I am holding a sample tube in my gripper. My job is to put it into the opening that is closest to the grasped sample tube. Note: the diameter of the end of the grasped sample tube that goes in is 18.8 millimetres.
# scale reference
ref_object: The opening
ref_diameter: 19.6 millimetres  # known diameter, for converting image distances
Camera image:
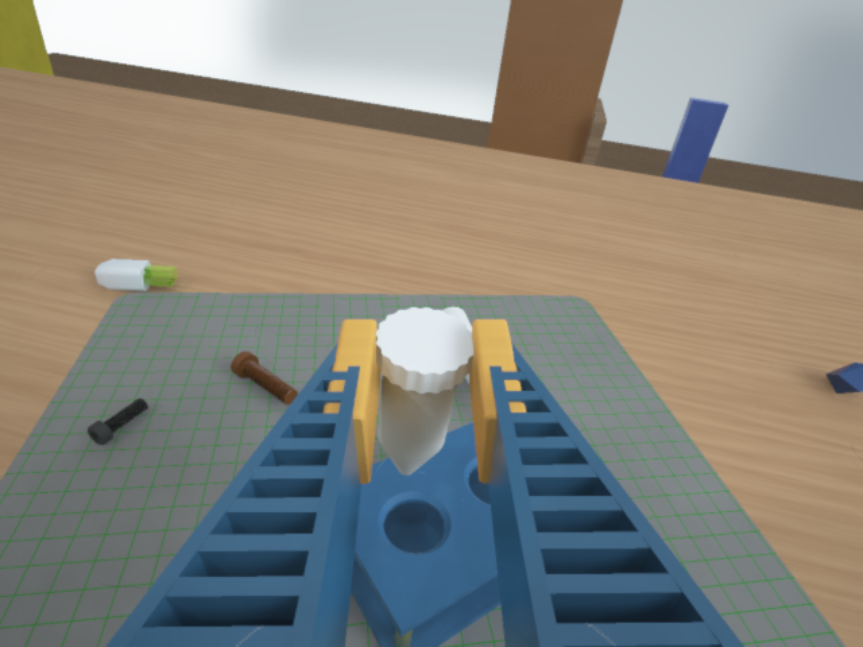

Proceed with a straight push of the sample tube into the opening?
Not yet. Swing the sample tube's top 6 degrees away from the camera, pivoting on its tip. Move the sample tube 5 mm right and 1 mm toward the camera. Then slide it straight in.
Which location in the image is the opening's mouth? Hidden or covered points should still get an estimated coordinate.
(414, 521)
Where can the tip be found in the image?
(406, 468)
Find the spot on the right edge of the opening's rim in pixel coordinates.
(445, 525)
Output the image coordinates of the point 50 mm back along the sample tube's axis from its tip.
(425, 343)
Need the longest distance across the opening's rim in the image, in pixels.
61 px
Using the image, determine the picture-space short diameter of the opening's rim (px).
53 px
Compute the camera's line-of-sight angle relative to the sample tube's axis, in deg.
35 degrees
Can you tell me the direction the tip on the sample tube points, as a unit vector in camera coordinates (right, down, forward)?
[-0.12, 0.76, 0.63]
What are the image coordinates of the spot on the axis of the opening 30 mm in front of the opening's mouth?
(423, 457)
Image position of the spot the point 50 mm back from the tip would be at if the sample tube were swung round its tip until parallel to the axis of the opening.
(421, 330)
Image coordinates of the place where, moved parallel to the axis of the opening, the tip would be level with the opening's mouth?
(400, 517)
